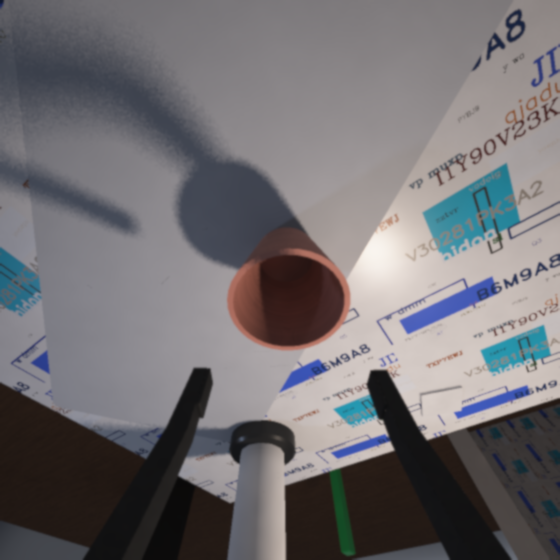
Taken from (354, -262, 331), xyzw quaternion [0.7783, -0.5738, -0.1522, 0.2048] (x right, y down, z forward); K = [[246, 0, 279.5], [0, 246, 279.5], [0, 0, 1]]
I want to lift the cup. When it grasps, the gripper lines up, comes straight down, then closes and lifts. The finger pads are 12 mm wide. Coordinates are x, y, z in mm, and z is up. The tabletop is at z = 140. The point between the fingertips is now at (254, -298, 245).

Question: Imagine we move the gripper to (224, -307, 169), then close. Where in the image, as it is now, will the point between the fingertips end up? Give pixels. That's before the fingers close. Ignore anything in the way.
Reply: (285, 326)

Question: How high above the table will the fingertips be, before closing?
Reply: 29 mm

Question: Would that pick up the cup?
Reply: No
